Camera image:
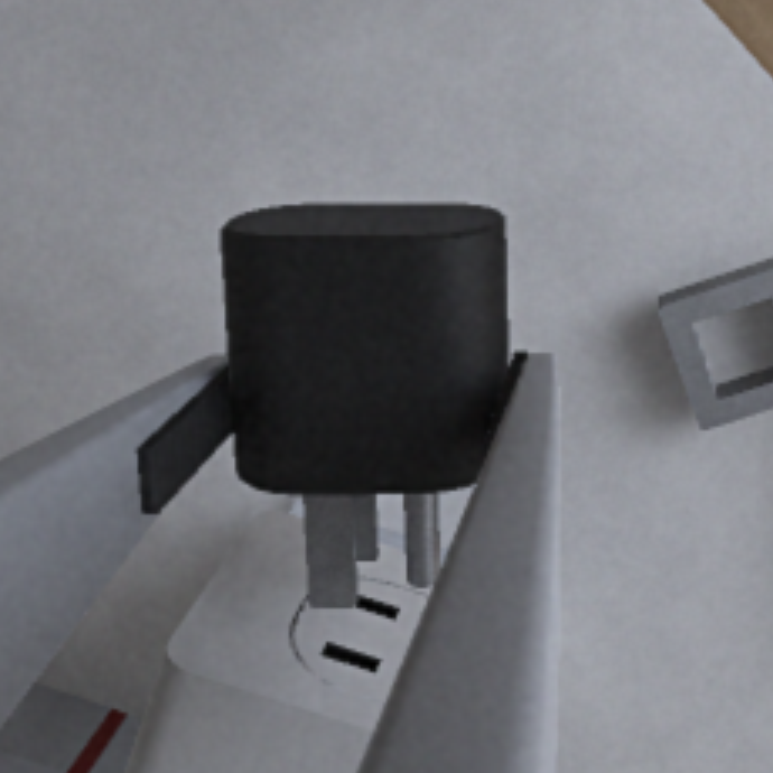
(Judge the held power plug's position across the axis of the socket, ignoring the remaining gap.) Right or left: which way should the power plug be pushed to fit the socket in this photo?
It should be pushed to the right.
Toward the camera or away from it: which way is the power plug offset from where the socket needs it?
Toward
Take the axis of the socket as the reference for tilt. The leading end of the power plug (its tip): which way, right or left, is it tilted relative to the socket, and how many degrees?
Right, 21°
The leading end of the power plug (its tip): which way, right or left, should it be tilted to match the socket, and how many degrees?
Left, 21°
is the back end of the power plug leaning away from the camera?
yes
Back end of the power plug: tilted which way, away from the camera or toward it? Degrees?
Away from the camera, 2°
